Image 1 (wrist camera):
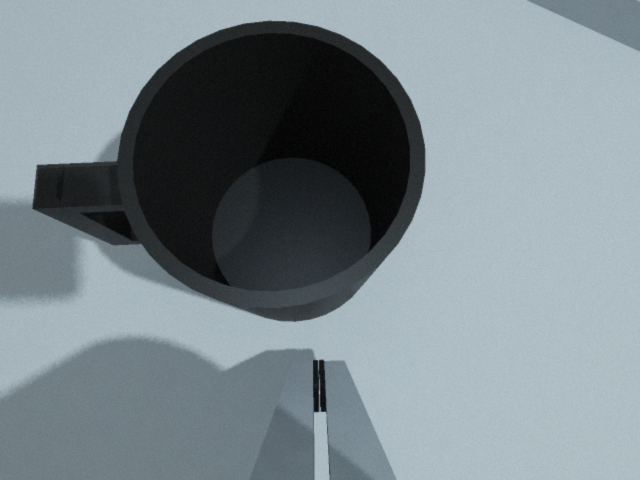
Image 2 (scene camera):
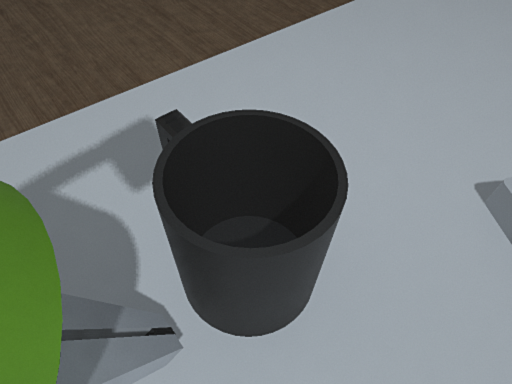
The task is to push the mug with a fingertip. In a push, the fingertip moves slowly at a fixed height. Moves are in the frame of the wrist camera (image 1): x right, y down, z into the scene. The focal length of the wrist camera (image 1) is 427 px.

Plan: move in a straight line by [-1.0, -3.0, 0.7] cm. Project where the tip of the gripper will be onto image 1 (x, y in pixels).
[291, 284]

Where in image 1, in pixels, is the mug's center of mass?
[267, 210]

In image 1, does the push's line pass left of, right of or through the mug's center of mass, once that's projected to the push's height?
Through it

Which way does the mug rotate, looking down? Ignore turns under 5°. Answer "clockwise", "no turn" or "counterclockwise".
no turn

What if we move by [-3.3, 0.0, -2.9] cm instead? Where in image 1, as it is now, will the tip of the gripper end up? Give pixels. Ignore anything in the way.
[199, 405]

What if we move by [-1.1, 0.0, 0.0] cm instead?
[285, 371]

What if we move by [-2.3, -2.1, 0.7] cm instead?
[255, 307]
